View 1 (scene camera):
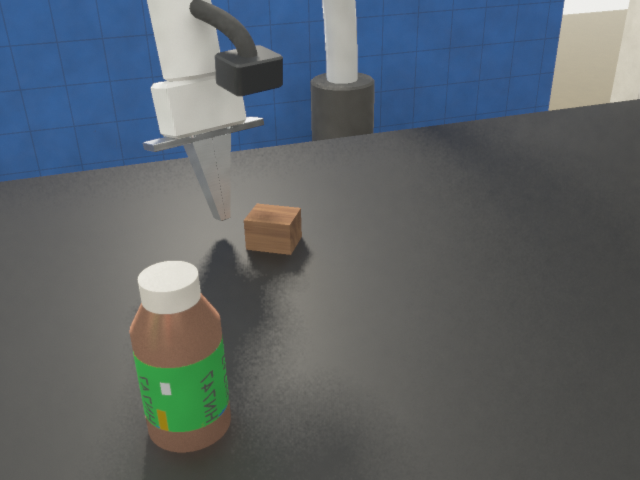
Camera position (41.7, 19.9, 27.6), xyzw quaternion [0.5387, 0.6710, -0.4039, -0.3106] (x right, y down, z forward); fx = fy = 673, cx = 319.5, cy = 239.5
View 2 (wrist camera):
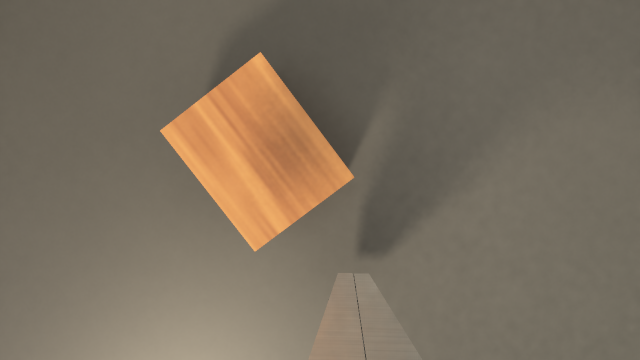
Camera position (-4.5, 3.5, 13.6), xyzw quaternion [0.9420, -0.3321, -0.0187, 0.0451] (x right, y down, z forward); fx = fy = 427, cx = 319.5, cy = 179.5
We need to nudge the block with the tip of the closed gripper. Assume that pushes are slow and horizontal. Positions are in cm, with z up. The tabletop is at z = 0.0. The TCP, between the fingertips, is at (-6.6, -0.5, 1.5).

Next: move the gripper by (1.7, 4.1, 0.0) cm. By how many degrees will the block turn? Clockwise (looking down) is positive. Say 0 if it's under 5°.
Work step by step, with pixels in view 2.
The push goes from (352, 293) to (310, 147).
In view 2, it goes mostly up.
The center of mass is at (264, 152).
The push's line passes right of the center of mass.
Pushing up, right of the center of mass, turns it counterclockwise.
Answer: -29

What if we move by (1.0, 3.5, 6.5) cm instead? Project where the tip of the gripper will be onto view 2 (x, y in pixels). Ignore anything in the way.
(284, 223)
